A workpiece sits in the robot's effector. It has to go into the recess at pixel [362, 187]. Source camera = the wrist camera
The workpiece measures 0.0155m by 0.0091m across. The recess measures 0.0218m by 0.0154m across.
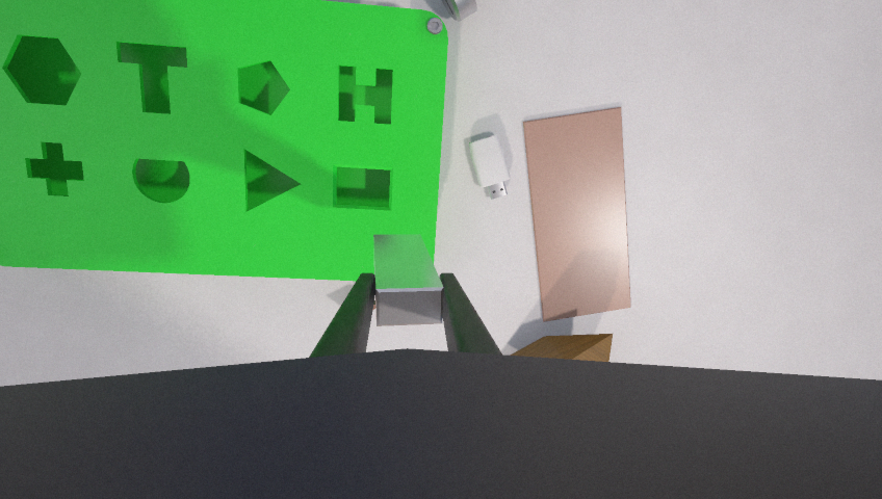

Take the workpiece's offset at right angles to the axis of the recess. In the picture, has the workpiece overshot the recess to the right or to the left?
It has overshot to the right.
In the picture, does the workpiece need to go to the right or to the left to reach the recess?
It needs to go to the left.
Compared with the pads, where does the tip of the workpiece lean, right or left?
left
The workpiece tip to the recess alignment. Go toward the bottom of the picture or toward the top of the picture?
up
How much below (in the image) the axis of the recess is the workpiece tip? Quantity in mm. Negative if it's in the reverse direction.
14.3
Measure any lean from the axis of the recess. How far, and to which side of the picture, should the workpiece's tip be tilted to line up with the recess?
4.3° to the right
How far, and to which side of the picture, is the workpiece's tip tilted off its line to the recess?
4.3° to the left
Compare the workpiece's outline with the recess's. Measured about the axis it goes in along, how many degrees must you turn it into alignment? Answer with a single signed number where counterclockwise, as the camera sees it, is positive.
-2.6 degrees
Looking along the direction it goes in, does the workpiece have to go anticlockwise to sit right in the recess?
No
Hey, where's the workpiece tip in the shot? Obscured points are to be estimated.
(397, 247)
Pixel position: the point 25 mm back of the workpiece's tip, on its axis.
(401, 269)
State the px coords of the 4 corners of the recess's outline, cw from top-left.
(336, 167), (390, 170), (388, 207), (335, 204)
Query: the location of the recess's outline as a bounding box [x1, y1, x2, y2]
[335, 167, 390, 207]
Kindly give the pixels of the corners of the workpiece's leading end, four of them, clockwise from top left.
(375, 236), (418, 235), (418, 258), (375, 259)
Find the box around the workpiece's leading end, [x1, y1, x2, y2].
[375, 235, 418, 259]
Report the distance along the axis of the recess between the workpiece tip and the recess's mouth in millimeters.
Unclear from nearly end-on: probably 26 to 48 mm. A side view would help.
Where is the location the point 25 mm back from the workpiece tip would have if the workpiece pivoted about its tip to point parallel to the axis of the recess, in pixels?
(395, 268)
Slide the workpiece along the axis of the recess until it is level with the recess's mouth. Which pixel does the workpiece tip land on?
(399, 221)
